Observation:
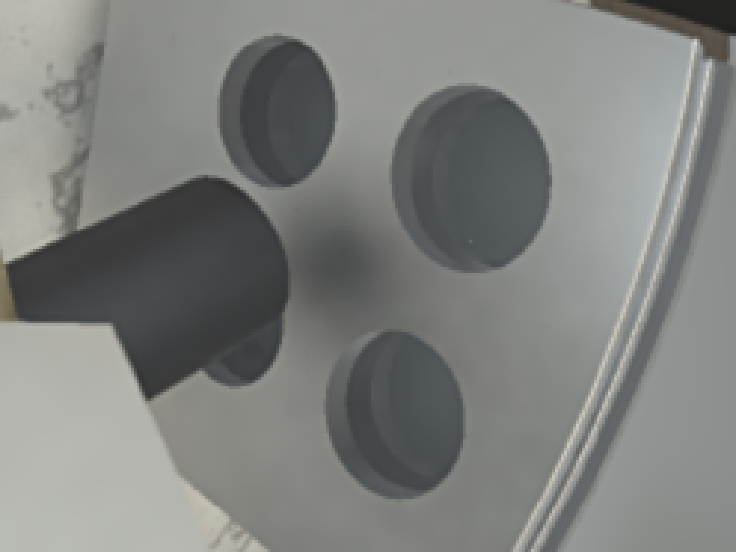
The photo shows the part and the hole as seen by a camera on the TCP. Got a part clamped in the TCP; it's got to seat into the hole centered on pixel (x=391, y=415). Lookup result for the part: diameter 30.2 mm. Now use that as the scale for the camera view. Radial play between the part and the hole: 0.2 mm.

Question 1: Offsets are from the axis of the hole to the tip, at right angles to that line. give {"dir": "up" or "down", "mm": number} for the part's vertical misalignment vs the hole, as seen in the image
{"dir": "up", "mm": 33.5}

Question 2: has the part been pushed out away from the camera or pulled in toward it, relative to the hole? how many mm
pushed out away from the camera, 18.7 mm

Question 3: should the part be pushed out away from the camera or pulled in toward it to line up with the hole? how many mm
pulled in toward the camera, 18.7 mm

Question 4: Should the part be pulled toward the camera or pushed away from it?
pulled

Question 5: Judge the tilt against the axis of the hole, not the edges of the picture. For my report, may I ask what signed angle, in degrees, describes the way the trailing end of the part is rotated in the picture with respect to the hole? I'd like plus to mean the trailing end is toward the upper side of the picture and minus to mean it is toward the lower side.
-17.2°

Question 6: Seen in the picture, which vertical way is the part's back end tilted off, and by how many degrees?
Down, 17.2°

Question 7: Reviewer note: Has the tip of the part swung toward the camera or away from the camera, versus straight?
The tip has swung 9.9° toward the camera.
